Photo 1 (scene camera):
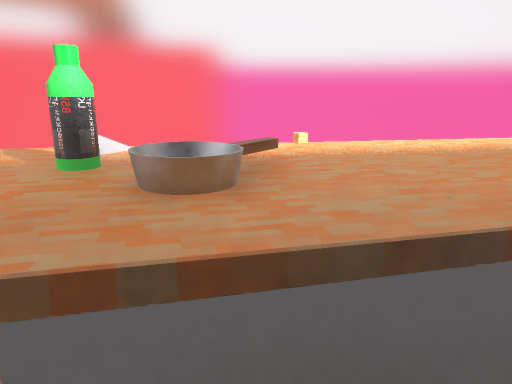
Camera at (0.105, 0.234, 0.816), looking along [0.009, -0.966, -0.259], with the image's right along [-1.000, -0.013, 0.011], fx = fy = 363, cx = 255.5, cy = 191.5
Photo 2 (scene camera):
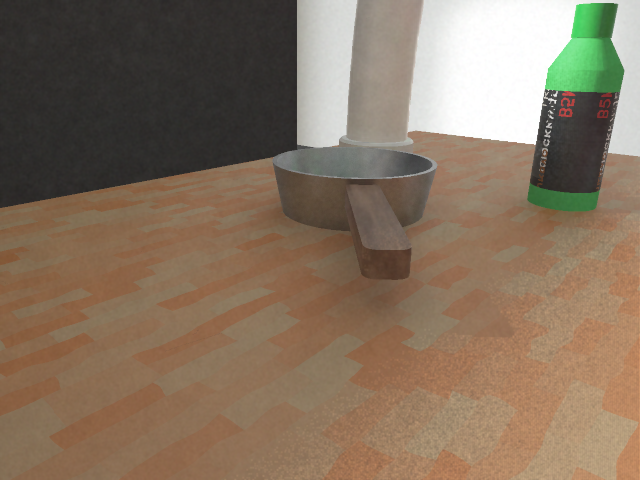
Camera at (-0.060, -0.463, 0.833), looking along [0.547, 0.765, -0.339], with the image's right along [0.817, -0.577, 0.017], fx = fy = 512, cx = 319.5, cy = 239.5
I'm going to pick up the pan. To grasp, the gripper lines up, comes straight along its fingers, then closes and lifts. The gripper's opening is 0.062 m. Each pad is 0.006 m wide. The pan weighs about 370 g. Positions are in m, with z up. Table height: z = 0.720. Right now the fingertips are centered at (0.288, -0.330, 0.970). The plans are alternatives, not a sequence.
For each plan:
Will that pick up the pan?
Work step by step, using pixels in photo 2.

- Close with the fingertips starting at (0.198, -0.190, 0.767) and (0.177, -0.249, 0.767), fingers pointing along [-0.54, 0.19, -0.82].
Open fingertips: (393, 152) and (433, 170)
Their height above the table: 0.047 m
Way in: clear.
Between the pads: nothing. They close 0.009 m short of it.
Answer: No

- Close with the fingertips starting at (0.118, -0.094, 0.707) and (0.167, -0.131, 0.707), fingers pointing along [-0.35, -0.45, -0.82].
Open fingertips: (236, 216) and (311, 218)
Their height above the table: -0.013 m
Way in: a finger hits the pan at (322, 147).
Answer: No
